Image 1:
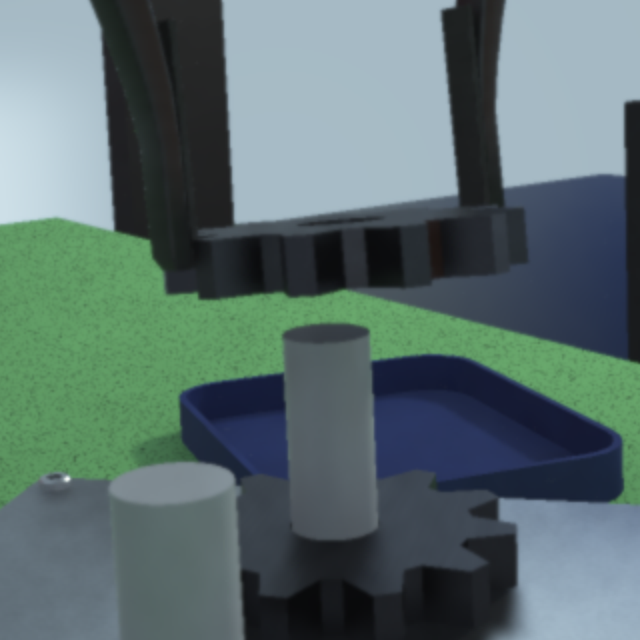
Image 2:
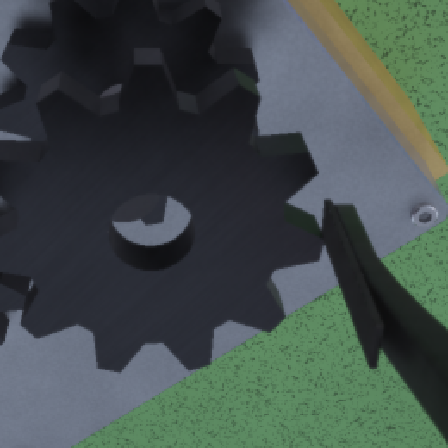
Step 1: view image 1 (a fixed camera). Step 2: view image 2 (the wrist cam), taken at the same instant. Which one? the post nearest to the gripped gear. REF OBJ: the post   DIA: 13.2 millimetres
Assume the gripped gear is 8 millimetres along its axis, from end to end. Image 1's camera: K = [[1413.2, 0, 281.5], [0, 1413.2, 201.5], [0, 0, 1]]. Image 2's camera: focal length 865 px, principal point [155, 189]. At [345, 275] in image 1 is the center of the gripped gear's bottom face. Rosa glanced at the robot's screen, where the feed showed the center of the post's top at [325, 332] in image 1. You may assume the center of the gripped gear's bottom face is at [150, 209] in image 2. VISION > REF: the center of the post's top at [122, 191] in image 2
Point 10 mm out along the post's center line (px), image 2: [119, 223]
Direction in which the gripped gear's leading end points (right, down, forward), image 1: [0.09, 1.00, 0.03]
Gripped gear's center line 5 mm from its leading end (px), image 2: [151, 223]
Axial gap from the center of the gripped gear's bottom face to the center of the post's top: 8 mm
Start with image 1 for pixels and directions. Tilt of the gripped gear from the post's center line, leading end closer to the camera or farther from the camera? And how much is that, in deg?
6° closer
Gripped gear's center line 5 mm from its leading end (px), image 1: [342, 243]
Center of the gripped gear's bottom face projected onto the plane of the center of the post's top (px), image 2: [151, 184]
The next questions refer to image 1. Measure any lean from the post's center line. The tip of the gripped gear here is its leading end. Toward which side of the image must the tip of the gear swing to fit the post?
Left
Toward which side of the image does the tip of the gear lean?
Right
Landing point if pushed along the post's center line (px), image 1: [347, 326]
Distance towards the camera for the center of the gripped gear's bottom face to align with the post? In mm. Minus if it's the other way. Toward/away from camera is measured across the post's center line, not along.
4
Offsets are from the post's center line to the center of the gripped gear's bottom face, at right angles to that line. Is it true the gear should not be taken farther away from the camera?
Yes
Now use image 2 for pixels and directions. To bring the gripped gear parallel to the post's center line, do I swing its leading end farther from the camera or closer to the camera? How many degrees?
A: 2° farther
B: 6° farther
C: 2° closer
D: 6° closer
D
